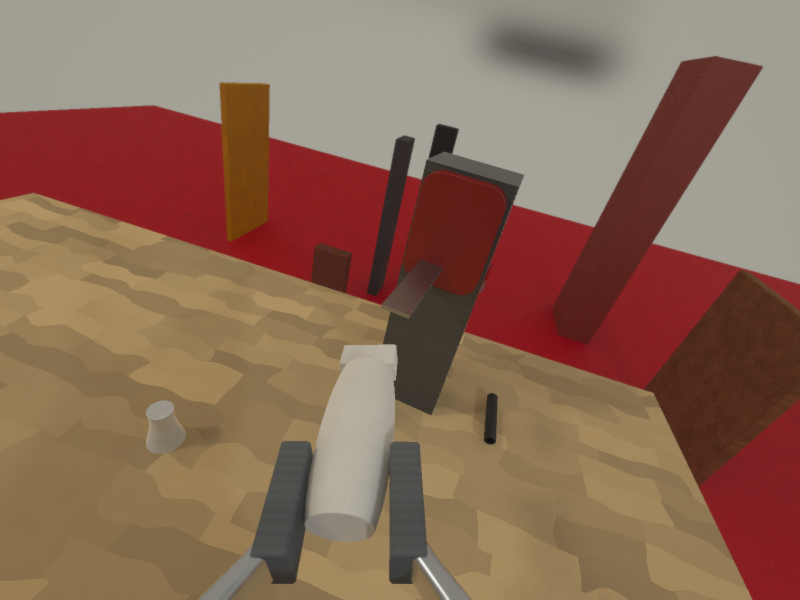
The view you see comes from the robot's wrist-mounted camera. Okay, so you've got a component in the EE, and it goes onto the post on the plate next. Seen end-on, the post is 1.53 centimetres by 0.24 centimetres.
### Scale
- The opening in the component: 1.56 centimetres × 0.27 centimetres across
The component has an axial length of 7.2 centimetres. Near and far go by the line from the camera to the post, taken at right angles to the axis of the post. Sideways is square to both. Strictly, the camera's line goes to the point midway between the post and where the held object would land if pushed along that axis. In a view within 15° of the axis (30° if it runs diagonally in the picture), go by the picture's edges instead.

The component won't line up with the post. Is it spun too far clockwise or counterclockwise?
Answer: It's spun 15° too far counterclockwise.
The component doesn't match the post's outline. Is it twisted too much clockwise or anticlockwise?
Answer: anticlockwise
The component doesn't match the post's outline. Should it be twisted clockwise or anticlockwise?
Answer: clockwise
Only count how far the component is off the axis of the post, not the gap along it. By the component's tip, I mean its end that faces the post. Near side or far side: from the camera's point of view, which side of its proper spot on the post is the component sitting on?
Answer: Far side
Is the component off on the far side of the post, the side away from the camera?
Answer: Yes
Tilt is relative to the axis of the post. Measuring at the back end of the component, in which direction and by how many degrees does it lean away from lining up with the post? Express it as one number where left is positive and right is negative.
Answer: -18°
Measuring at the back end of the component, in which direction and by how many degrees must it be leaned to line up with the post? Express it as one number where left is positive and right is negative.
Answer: +18°
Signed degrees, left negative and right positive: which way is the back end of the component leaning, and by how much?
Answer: +18°
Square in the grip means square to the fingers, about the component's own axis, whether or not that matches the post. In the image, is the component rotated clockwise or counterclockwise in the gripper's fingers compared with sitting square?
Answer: counterclockwise
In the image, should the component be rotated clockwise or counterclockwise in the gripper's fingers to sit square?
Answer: clockwise
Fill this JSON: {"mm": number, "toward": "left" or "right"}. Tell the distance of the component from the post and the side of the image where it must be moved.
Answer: {"mm": 2.7, "toward": "left"}
